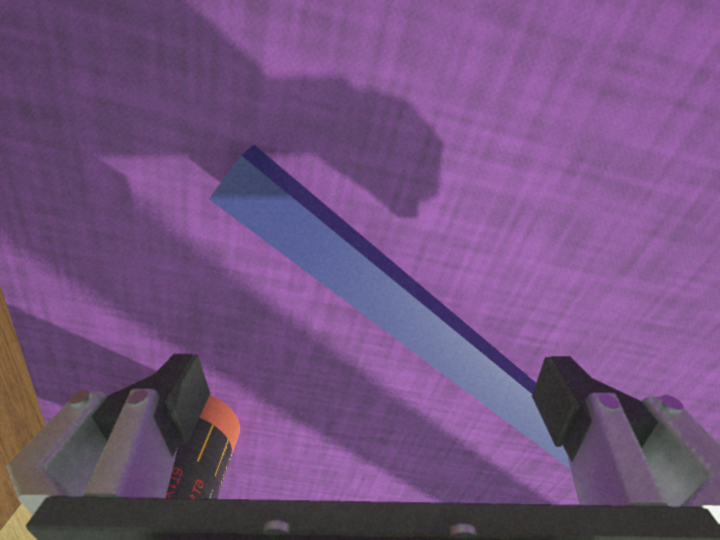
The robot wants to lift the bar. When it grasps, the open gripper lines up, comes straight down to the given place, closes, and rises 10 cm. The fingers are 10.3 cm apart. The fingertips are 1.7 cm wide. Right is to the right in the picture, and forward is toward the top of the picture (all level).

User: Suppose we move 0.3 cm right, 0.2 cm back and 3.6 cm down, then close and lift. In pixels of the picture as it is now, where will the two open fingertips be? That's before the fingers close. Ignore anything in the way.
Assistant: (248, 308) and (507, 309)

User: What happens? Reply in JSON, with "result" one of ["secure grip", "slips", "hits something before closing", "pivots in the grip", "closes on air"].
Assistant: {"result": "closes on air"}

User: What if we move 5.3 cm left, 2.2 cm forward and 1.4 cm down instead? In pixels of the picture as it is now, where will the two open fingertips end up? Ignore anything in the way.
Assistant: (45, 289) and (366, 289)

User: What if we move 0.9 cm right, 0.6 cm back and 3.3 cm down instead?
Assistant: (261, 321) and (522, 322)

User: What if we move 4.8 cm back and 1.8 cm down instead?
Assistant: (246, 422) and (490, 425)

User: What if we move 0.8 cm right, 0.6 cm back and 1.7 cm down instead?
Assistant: (249, 351) and (538, 353)
